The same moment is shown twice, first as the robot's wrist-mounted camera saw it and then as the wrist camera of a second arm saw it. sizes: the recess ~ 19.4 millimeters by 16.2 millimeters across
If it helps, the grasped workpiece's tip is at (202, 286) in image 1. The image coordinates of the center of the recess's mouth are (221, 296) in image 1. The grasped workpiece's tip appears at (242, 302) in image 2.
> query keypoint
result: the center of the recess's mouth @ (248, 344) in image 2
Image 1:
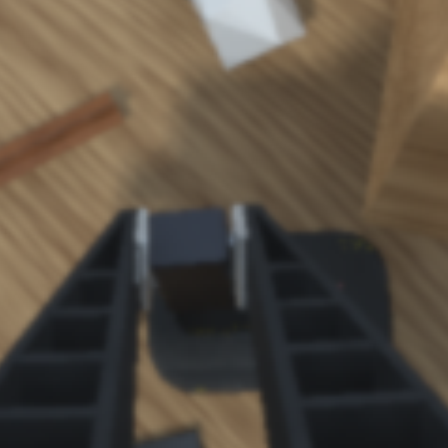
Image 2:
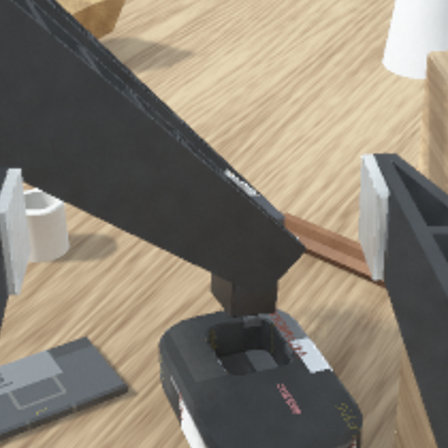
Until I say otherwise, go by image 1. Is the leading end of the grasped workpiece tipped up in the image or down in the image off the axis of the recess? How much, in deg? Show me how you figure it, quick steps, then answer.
Leading end at (202, 286)
20 mm back along its center line: (189, 244)
If it were straight, that would be at (202, 257)
The difference has a component of 13.5 px up in the image
At about 5.13 px/mm, that's 13.5 / 5.13 = 2.6 mm
Its top leans asin(2.6 / 20) = 7° that way, so its leading end points down in the image
Answer: down, 7°

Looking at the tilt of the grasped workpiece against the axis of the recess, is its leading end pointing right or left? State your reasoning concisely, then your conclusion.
Leading end at (202, 286)
20 mm back along its center line: (189, 244)
If it were straight, that would be at (202, 257)
The difference has a component of 12.7 px left
At about 5.42 px/mm, that's 12.7 / 5.42 = 2.3 mm
Its top leans asin(2.3 / 20) = 7° that way, so its leading end points right
Answer: right

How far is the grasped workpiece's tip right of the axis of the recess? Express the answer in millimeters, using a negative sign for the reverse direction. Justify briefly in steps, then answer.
Leading end at (202, 286), recess at (221, 296)
Gap along the axis ≈ 9.2 mm
Pushed straight in, it lands at (202, 297)
Its miss has a component of 19.2 px left
Scale that way ≈ 4.61 px/mm
Offset = 19.2 / 4.61 = 4.2 mm
Answer: -4.2
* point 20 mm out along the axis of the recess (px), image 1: (223, 271)
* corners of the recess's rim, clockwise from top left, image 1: (175, 263), (263, 259), (268, 331), (177, 335)
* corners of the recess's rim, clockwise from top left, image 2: (202, 329), (265, 314), (297, 360), (229, 377)
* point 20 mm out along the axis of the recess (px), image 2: (247, 272)
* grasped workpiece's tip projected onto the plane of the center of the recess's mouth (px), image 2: (242, 334)

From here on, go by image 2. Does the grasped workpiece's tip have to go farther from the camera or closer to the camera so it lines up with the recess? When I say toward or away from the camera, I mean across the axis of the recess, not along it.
closer

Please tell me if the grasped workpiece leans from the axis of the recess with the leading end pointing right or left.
left

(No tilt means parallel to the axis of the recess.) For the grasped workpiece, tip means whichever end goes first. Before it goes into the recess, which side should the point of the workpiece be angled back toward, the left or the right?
It should be angled back toward the right.
